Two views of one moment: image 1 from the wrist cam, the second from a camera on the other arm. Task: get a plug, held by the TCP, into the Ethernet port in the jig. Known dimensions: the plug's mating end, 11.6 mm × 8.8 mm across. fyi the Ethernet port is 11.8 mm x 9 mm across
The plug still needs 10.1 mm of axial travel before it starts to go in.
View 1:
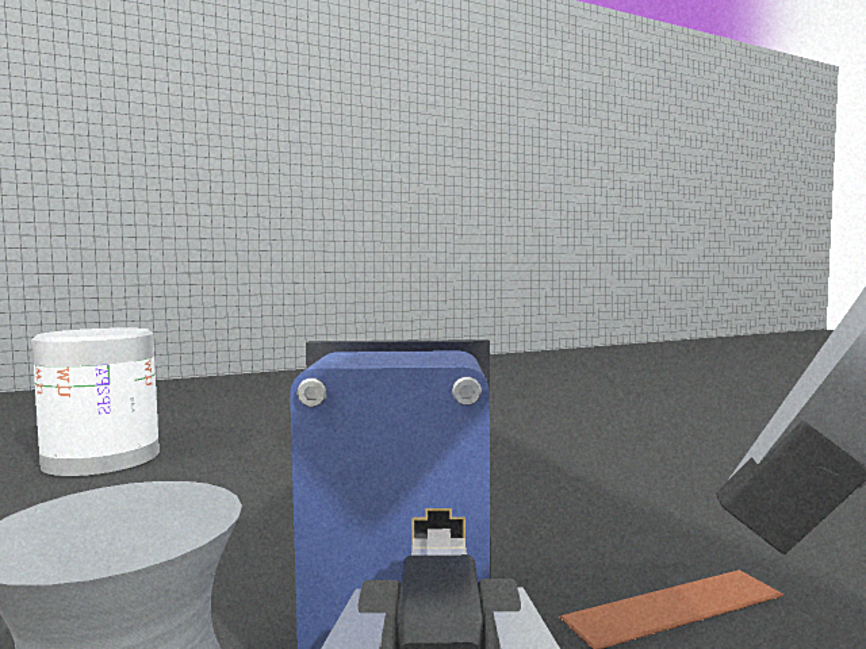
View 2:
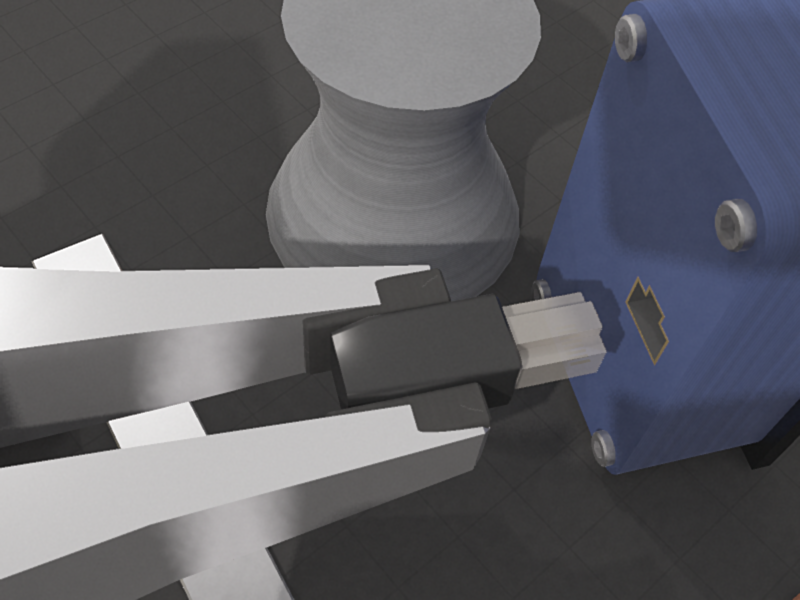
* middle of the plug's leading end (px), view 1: (439, 552)
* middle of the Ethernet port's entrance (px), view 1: (438, 533)
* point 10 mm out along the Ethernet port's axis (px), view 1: (439, 552)
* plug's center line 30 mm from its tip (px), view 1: (439, 632)
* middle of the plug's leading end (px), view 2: (590, 331)
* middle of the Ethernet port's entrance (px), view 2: (646, 320)
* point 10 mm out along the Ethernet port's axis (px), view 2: (590, 332)
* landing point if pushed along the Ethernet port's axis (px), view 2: (646, 320)
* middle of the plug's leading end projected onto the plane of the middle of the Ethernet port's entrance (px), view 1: (438, 532)

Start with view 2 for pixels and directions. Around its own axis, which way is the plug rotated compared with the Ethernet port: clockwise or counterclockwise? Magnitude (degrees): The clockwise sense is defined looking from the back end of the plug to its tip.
0°

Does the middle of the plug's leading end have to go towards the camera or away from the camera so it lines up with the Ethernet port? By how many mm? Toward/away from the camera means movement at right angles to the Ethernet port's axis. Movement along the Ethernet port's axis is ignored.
0 mm

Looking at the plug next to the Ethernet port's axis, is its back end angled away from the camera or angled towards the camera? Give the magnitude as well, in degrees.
0°
